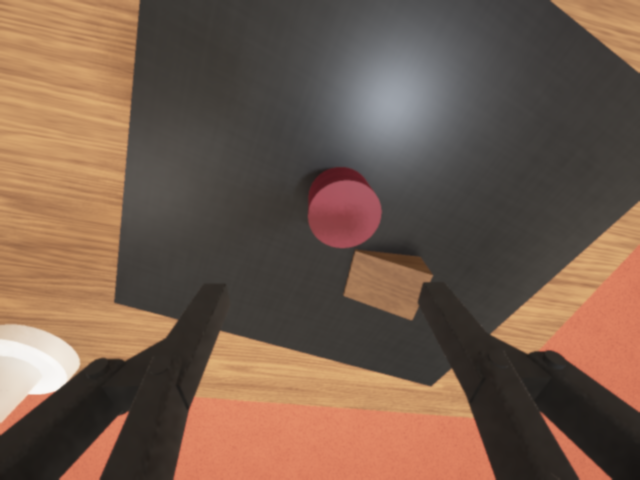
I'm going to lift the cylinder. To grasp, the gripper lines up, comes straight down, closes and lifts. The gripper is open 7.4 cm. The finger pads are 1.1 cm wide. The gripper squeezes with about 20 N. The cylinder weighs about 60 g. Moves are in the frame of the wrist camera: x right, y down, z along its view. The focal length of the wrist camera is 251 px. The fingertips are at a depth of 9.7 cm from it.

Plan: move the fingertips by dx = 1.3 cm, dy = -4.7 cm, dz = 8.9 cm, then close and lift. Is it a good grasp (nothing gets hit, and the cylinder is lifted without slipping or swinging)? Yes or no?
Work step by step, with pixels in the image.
Open fingertips: [290, 203] and [390, 204]
Their height above the table: 1.4 cm
Way in: clear.
The fingers overlap it by 2.1 cm from their tips.
Width at the pads: 4.8 cm
Once gripped, the pads press on it head-on.
Weight: about 60 g
Center of mass: [341, 206], 0.1 cm horizontally from the middle of where it's gripped
The pads can hold that.
Answer: Yes
